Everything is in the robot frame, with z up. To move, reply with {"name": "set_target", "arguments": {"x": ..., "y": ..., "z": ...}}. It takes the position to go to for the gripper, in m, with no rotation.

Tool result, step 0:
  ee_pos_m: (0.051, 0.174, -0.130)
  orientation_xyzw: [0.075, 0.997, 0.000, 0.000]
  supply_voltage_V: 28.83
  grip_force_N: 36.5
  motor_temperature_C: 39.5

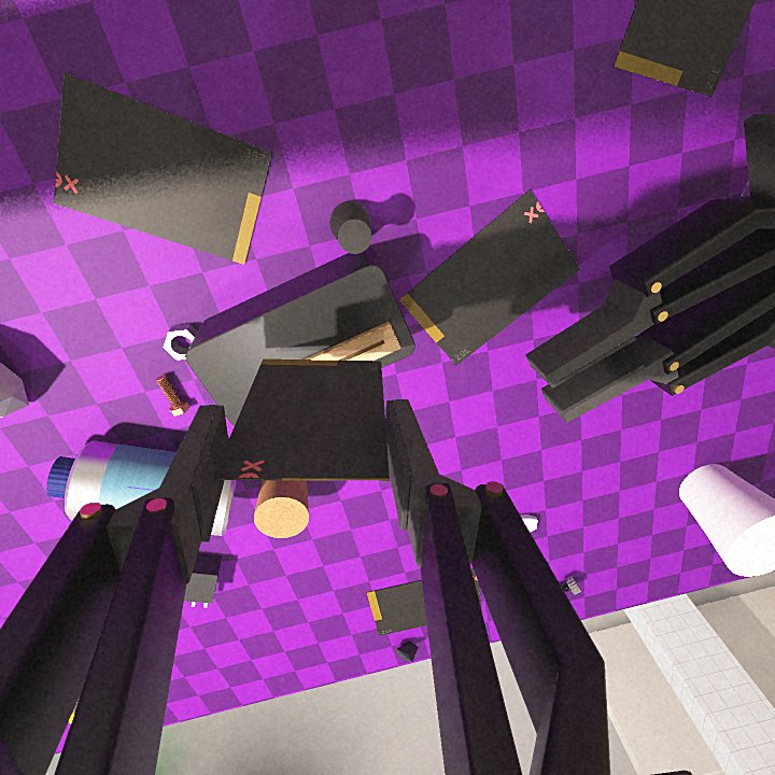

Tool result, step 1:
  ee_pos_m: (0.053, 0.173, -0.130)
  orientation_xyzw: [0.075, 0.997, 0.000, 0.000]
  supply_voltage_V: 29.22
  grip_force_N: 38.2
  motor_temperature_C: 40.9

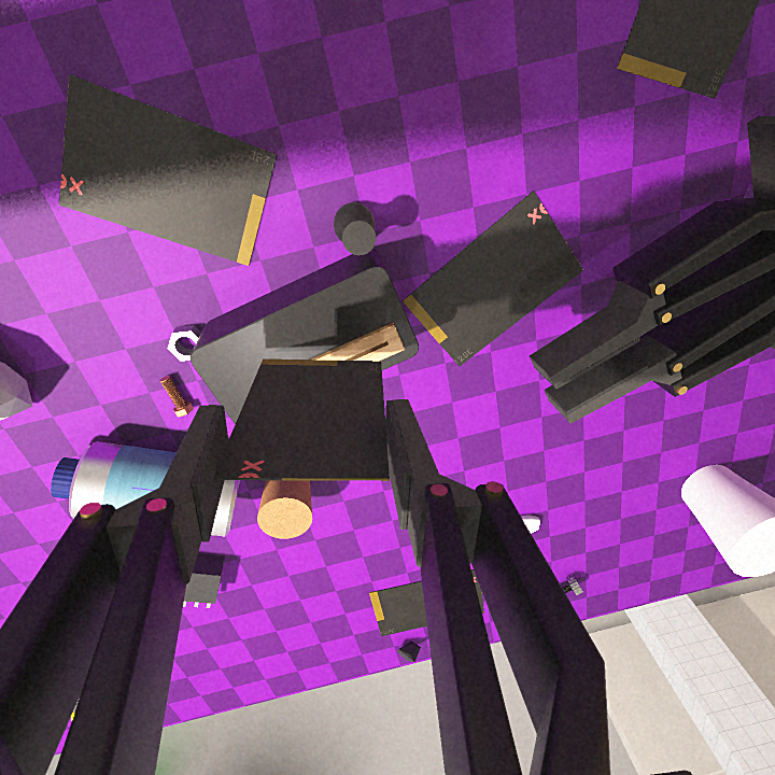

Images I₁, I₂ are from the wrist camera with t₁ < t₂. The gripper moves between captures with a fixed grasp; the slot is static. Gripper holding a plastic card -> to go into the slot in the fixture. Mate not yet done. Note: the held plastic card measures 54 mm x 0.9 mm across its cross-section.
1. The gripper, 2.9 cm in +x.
{"name": "set_target", "arguments": {"x": 0.082, "y": 0.173, "z": -0.130}}
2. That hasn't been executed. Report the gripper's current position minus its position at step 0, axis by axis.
(0.002, -0.001, 0.000)
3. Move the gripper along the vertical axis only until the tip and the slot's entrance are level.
{"name": "set_target", "arguments": {"x": 0.053, "y": 0.173, "z": -0.136}}
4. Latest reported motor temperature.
40.9 C
